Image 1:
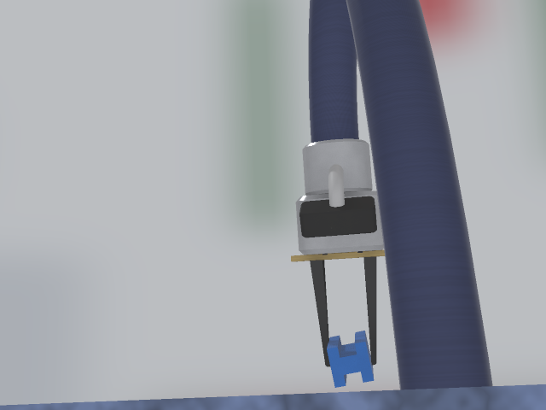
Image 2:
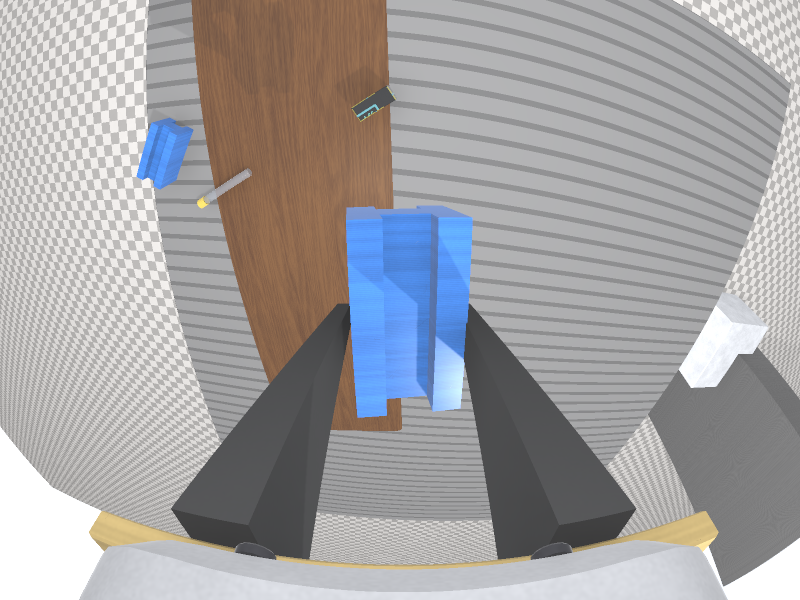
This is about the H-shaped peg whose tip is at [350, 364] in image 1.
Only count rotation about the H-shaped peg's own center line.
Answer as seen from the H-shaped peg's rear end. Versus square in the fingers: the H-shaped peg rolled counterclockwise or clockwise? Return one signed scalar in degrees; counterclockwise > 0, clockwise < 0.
-8.1
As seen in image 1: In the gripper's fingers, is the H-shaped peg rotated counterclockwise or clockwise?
Counterclockwise
